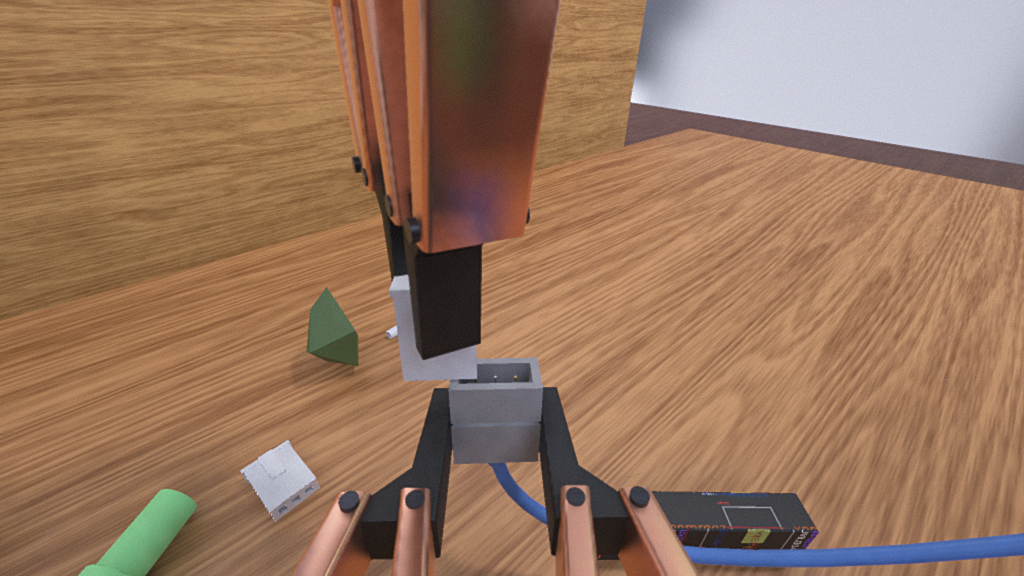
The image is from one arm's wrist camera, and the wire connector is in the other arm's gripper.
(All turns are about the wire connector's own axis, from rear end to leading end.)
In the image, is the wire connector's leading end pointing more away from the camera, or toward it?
away
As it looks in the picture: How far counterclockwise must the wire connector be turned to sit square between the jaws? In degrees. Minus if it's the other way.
23
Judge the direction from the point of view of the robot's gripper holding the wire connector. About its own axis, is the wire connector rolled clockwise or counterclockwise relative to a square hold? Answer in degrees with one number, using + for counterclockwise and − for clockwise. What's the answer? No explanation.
-23
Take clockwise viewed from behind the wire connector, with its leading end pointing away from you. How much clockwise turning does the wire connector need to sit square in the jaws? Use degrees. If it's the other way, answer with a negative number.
-23
